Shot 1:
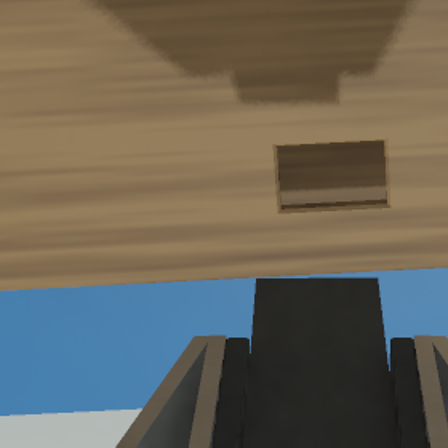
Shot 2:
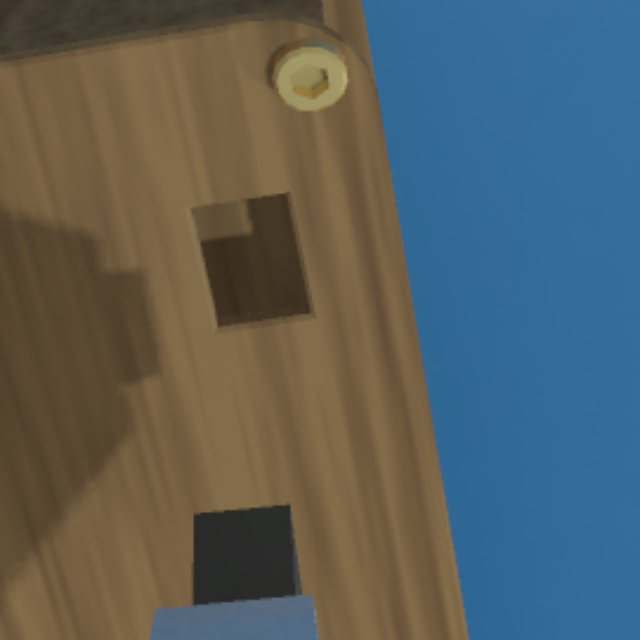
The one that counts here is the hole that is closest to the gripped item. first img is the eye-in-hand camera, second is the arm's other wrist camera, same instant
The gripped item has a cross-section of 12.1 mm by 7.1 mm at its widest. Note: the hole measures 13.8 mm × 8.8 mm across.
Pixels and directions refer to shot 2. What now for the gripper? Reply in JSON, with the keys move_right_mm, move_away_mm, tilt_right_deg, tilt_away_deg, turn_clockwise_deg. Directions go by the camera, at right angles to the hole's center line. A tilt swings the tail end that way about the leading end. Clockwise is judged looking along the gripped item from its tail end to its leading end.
{"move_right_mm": 1.1, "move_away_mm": -2.0, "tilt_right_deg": 0, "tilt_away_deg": 1, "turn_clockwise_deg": -3}
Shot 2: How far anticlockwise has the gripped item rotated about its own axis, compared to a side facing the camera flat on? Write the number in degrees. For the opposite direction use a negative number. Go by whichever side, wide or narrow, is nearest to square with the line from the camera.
+5
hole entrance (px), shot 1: (332, 176)
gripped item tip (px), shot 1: (317, 310)
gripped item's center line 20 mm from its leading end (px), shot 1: (319, 433)
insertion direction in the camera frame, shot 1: [0.00, -0.25, 0.97]
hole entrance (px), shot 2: (251, 264)
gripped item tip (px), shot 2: (251, 569)
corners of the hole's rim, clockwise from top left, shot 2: (190, 210), (286, 195), (311, 315), (217, 330)
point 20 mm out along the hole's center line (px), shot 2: (258, 411)
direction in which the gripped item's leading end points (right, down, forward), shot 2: [0.00, -0.45, 0.89]
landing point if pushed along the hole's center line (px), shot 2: (240, 281)
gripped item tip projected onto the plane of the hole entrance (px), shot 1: (317, 167)
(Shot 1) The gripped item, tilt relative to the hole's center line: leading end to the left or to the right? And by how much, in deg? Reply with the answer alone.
left, 1 degree
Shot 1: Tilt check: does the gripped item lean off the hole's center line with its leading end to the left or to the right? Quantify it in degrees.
left, 1 degree
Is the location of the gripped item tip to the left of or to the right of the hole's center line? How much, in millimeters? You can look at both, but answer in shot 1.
left, 2 mm
